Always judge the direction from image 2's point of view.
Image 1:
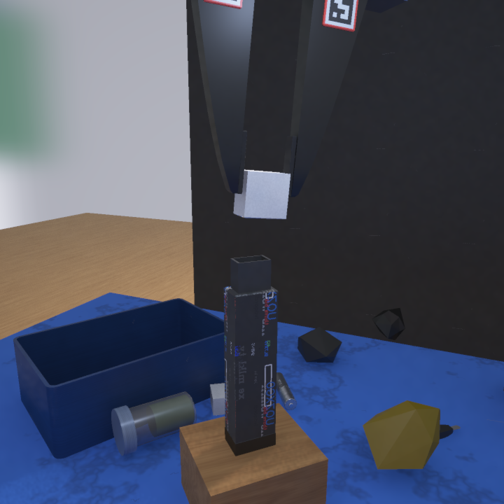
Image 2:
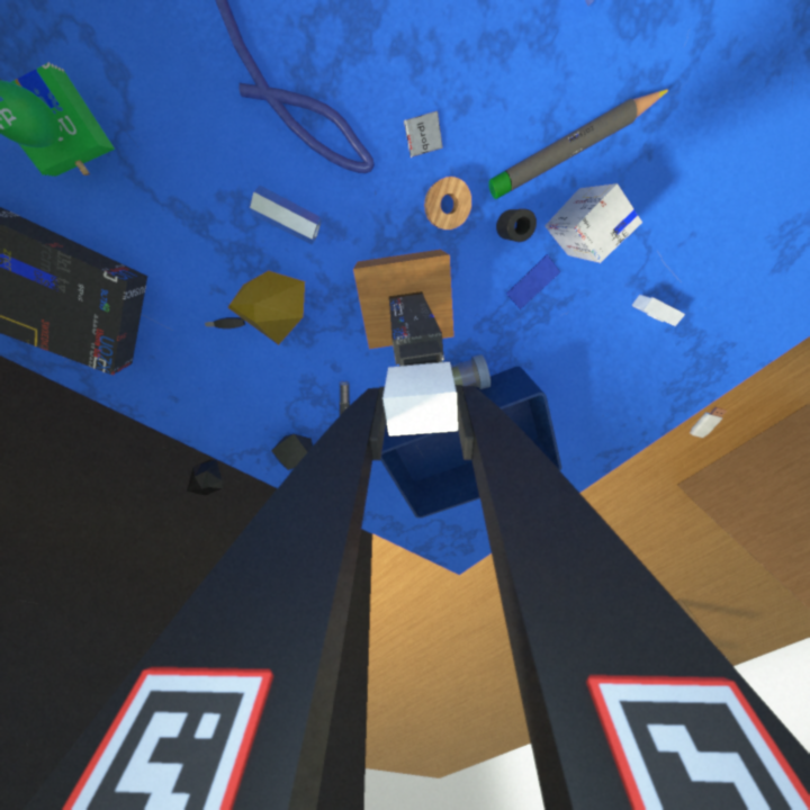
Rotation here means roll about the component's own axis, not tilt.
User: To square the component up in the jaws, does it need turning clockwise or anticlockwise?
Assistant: Clockwise
